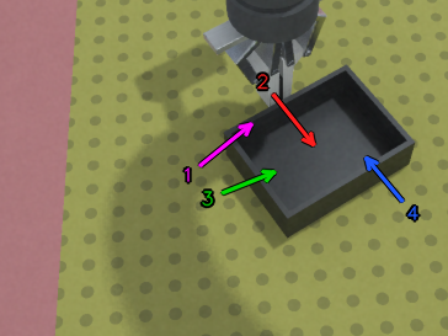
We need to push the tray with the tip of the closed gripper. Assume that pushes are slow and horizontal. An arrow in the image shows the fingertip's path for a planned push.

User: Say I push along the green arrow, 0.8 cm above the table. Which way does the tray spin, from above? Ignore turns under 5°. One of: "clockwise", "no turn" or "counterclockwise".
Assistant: no turn
